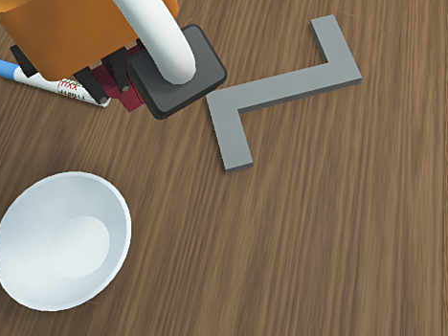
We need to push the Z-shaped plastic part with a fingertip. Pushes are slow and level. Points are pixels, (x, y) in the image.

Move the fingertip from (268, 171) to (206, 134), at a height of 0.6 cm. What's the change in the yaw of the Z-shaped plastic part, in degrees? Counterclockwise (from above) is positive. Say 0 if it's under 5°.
-28
